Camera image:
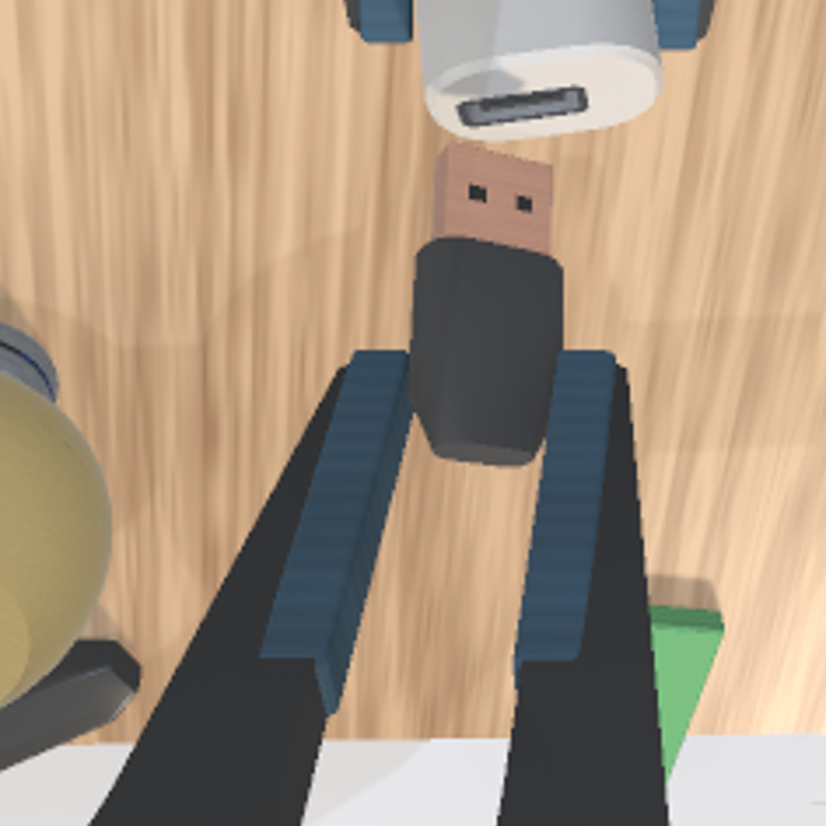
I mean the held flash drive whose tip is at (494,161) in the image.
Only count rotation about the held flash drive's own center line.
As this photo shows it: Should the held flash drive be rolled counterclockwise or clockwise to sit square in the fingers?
counterclockwise

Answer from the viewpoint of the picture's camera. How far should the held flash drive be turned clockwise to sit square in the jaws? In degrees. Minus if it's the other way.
-30

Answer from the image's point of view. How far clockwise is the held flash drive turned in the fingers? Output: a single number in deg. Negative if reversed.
+30

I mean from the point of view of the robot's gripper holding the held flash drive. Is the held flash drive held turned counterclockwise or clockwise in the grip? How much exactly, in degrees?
clockwise, 30 degrees
